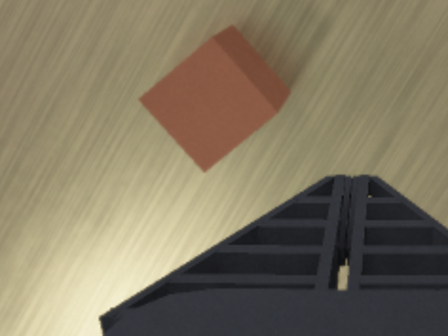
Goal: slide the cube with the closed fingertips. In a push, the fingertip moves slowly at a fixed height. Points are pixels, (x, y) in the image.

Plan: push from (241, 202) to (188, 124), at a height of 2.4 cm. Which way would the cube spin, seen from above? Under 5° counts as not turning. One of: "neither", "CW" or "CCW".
CW
